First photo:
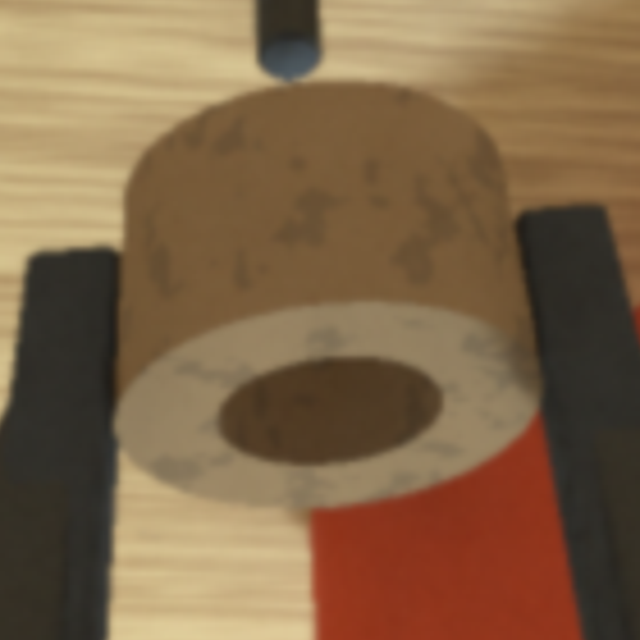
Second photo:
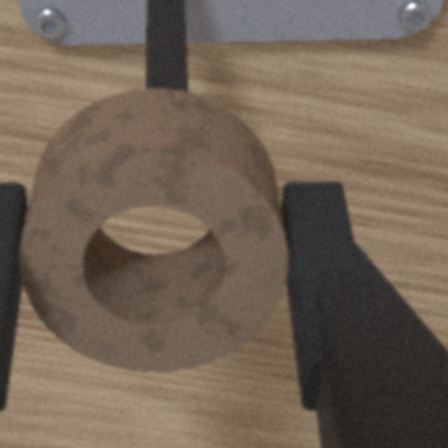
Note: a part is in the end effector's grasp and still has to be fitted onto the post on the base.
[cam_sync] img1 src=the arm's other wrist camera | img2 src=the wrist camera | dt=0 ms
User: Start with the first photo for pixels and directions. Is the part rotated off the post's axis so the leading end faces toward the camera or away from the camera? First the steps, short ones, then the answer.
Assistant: Leading end at (314, 190)
10 mm back along its center line: (324, 324)
If it were straight, that would be at (322, 313)
The difference has a component of 12.5 px away from the camera
At about 8.66 px/mm, that's 12.5 / 8.66 = 1.4 mm
Its back end leans asin(1.4 / 10) = 8° that way, so its leading end points toward the camera
Final answer: toward
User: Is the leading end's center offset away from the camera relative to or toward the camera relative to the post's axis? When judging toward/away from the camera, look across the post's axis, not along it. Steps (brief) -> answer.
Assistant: The first photo: leading end at (314, 190), post at (289, 60)
The second photo: leading end at (155, 199), post at (167, 130)
Let g be the gap along the axis, d the offset away from the first photo's camera, and s the offset to the right in the first photo
s ≈ 1.6 mm
In the first photo it looks 9.6 mm out along the axis: 0.76 g + 0.65 d = 9.6
In the second photo it looks 8.7 mm out along the axis: 0.57 g - 0.82 d - 0.01 s = 8.7
Solving: g = 13.6 mm, d = -1.2 mm
Final answer: toward
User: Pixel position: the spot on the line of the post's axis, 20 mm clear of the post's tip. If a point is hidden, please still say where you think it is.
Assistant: (299, 278)
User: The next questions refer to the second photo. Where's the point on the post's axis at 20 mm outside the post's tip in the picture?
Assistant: (168, 224)
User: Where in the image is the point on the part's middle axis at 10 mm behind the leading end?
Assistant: (154, 241)
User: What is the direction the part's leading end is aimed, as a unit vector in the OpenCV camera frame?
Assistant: [0.01, -0.55, 0.84]
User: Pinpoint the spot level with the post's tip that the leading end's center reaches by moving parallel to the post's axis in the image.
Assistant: (155, 137)
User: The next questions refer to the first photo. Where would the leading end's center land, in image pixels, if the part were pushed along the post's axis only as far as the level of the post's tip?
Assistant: (306, 50)
